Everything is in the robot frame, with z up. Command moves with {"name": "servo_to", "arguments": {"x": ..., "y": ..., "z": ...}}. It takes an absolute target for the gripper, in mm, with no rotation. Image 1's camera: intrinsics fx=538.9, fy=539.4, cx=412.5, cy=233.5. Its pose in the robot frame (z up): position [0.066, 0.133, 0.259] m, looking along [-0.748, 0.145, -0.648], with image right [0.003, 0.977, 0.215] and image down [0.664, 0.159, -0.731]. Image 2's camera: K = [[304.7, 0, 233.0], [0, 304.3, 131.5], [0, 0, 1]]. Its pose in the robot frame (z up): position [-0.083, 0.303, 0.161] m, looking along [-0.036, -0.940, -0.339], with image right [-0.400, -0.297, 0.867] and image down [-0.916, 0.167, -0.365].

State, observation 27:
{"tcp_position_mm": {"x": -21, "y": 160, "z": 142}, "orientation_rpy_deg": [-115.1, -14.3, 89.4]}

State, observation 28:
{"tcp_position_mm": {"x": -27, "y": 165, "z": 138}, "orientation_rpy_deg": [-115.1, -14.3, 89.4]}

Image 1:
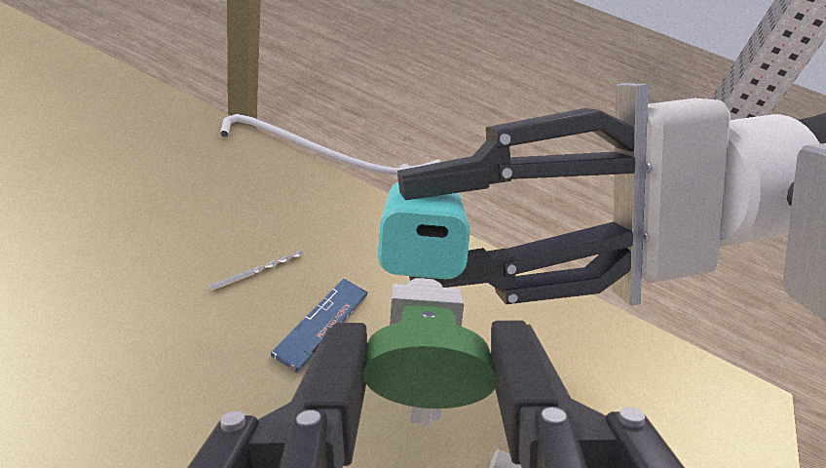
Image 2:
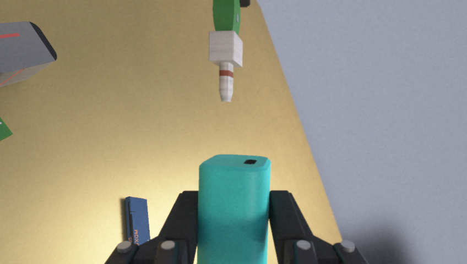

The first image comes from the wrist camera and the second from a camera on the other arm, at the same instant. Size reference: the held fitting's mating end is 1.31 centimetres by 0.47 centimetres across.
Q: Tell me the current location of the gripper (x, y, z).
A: {"x": -27, "y": 165, "z": 138}
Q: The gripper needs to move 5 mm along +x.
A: {"name": "servo_to", "arguments": {"x": -22, "y": 165, "z": 138}}
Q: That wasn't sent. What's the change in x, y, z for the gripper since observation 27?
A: {"x": -6, "y": 5, "z": -4}
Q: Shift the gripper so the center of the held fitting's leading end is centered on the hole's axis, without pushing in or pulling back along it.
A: {"name": "servo_to", "arguments": {"x": -32, "y": 166, "z": 150}}
